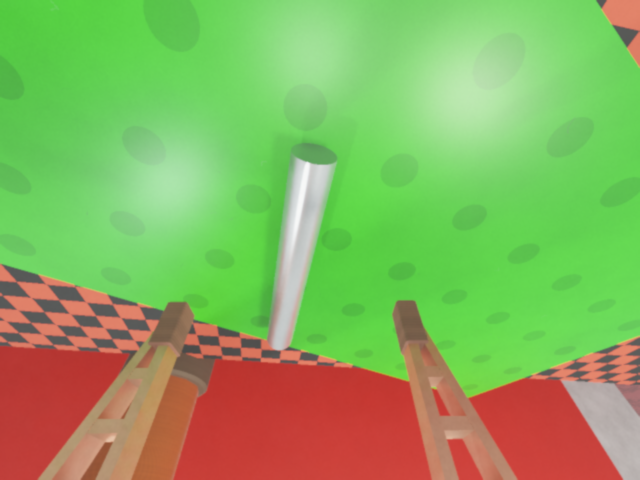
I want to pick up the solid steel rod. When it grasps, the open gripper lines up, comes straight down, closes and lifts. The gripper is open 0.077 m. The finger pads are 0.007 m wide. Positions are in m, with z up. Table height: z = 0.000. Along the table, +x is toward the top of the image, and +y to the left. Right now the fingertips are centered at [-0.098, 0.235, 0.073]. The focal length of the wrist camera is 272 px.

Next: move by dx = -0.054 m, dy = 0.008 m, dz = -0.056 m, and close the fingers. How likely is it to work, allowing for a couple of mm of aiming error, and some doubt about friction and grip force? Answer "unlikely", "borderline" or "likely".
unlikely

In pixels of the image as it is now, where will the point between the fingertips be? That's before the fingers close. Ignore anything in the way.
[291, 282]

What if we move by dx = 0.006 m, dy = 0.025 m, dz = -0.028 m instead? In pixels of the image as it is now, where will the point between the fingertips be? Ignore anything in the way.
[240, 247]

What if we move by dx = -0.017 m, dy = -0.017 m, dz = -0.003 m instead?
[334, 324]

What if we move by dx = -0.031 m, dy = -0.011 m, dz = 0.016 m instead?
[321, 384]

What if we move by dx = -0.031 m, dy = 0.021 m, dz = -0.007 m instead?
[253, 333]

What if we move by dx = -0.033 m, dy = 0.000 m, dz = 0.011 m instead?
[296, 373]

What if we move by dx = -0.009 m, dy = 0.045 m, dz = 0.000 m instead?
[181, 321]

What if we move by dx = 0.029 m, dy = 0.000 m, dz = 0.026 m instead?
[277, 332]

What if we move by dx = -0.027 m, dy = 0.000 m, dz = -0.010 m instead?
[298, 322]
